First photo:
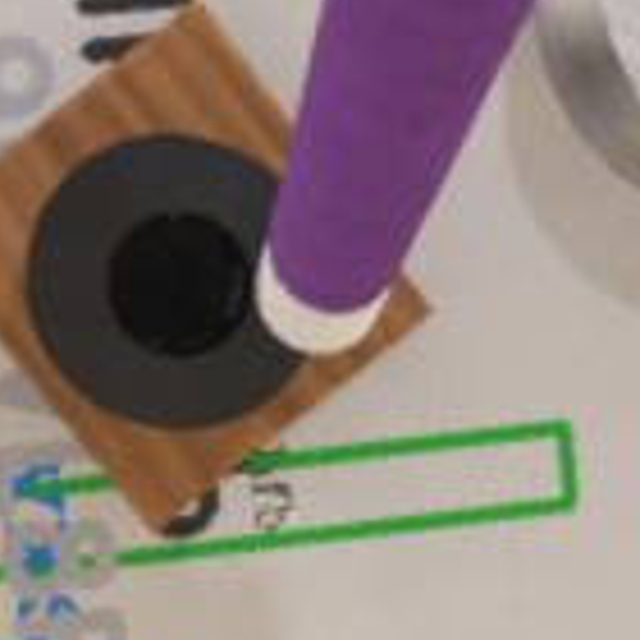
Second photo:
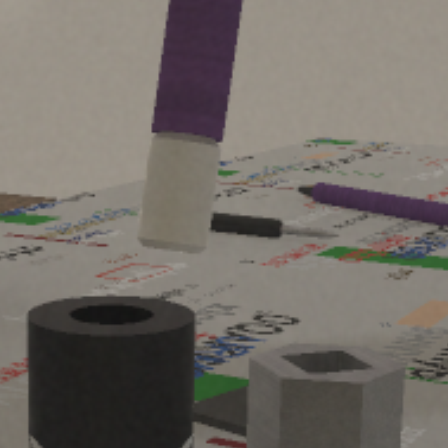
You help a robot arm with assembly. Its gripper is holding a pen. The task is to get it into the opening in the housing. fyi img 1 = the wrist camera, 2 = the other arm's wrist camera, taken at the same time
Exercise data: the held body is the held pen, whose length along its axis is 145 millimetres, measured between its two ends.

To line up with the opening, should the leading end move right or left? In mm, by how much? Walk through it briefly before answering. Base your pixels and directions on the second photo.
Leading end at (171, 250), opening at (111, 314)
Gap along the axis ≈ 9.9 mm
Pushed straight in, it lands at (169, 326)
Its miss has a component of 58.6 px right
Scale that way ≈ 7.58 px/mm
Offset = 58.6 / 7.58 = 7.7 mm
Answer: left, 7.7 mm
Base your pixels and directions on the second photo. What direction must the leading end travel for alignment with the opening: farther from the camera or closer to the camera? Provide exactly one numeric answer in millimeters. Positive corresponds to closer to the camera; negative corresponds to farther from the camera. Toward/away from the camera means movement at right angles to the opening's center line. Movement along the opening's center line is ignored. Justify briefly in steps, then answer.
Leading end at (171, 250), opening at (111, 314)
Gap along the axis ≈ 9.9 mm
Pushed straight in, it lands at (169, 326)
Its miss has a component of 11.3 px closer to the camera
Scale that way ≈ 1.82 px/mm
Offset = 11.3 / 1.82 = 6.2 mm
Answer: -6.2
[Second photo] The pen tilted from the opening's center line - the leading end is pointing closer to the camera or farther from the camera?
closer
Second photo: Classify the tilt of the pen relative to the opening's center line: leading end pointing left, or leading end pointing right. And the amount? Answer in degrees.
left, 7°
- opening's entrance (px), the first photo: (180, 284)
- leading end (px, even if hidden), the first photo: (318, 294)
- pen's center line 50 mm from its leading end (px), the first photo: (395, 81)
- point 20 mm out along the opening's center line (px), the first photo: (187, 287)
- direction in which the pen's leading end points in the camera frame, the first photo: [-0.13, 0.08, 0.99]
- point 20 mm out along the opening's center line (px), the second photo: (111, 164)
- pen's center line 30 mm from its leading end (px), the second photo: (204, 12)
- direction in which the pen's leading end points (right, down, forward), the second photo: [-0.14, 0.99, 0.09]
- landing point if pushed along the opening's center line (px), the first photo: (307, 292)
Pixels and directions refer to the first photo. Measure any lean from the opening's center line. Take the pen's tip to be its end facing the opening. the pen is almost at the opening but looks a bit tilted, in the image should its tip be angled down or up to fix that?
its tip should be angled up.
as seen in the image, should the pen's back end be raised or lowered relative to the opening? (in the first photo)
it should be lowered.
